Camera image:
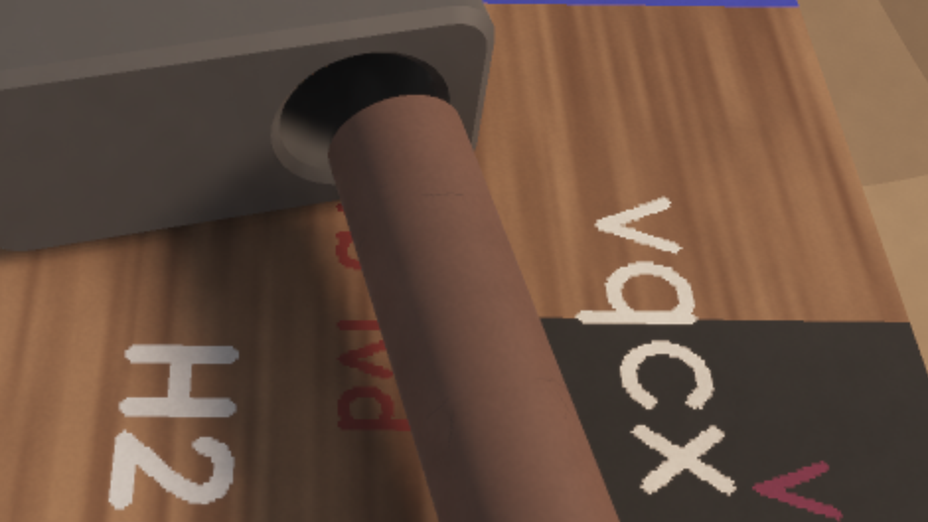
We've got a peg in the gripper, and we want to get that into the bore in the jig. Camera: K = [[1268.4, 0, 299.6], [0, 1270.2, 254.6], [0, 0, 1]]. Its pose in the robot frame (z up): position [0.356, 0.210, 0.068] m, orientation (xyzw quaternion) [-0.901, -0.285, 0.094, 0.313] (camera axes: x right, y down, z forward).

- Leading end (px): (395, 143)
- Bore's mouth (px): (361, 121)
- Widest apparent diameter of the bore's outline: 163 px
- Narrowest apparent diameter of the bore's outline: 109 px
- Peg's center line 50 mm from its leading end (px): (493, 423)
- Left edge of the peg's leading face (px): (330, 166)
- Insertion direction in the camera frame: [-0.22, -0.77, 0.60]
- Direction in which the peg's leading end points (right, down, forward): [-0.22, -0.80, 0.57]
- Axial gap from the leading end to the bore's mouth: 7.0 mm
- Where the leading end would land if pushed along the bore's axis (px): (383, 111)
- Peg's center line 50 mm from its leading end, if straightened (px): (494, 415)
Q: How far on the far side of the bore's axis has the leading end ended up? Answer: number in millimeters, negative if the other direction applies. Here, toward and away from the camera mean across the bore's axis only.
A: -0.5
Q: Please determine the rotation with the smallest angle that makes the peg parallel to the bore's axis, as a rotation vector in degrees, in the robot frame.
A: [-2, -2, 0]
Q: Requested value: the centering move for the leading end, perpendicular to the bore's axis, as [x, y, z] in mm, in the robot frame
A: [-2.4, -2.7, -1.6]
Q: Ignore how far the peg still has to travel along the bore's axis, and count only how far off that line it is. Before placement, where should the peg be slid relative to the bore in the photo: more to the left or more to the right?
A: It should be slid more to the left.
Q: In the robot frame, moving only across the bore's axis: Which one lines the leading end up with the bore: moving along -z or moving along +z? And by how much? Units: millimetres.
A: -z, 1.6 mm
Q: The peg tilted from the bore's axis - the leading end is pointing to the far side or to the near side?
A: Near side
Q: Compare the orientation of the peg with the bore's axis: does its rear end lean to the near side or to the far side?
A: Far side
